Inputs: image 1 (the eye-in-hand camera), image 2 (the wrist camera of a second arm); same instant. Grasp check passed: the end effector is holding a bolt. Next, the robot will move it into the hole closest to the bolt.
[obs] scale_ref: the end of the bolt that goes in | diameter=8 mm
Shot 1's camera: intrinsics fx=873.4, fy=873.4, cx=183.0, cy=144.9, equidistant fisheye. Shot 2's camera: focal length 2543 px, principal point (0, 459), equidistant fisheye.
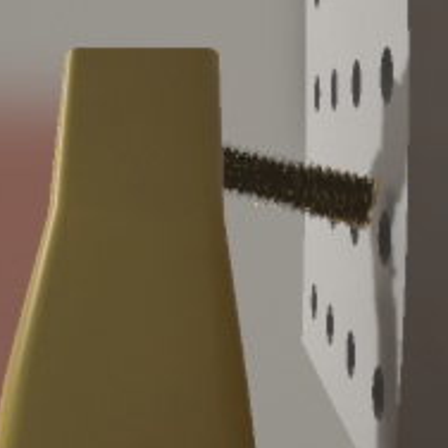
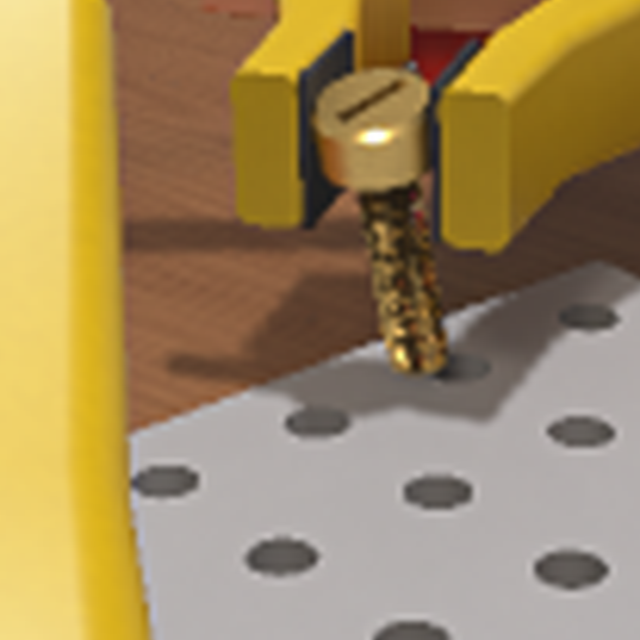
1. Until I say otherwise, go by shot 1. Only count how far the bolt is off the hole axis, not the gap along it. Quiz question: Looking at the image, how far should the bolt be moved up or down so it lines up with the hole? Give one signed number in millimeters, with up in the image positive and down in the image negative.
-4.8 mm
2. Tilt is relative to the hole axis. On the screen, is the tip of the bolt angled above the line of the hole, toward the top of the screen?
No
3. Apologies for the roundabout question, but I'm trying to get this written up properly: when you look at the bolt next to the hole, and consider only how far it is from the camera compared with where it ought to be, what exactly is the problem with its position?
It's too close to the camera
